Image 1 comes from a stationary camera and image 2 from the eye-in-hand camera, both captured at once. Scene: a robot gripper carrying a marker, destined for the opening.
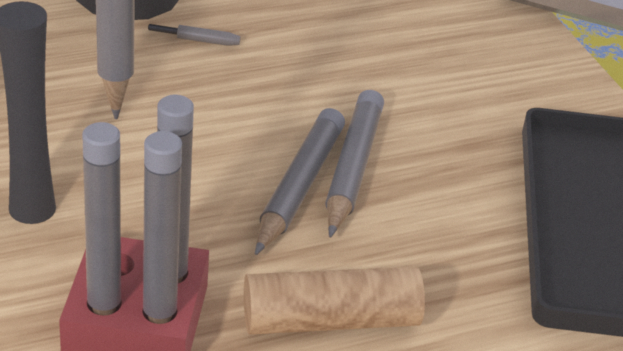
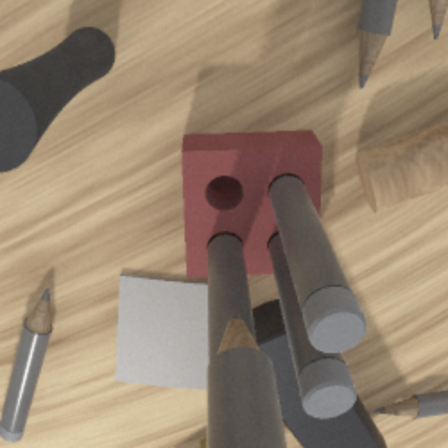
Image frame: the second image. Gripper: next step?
It's lined up and straight, so push it straight in.

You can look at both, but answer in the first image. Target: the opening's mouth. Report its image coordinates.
(117, 264)

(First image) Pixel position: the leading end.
(116, 118)

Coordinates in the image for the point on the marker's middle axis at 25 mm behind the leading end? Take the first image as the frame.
(115, 69)

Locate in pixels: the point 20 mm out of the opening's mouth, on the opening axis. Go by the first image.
(117, 232)

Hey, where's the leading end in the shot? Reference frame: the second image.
(235, 312)

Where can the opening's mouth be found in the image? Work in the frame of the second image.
(224, 193)

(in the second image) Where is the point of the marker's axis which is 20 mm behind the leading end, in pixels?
(239, 359)

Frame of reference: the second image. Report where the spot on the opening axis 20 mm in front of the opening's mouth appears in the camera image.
(226, 214)

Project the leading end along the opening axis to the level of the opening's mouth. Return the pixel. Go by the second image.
(224, 192)

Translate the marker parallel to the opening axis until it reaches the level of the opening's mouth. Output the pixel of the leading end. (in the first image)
(117, 264)

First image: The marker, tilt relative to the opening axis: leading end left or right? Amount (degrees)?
0 deg
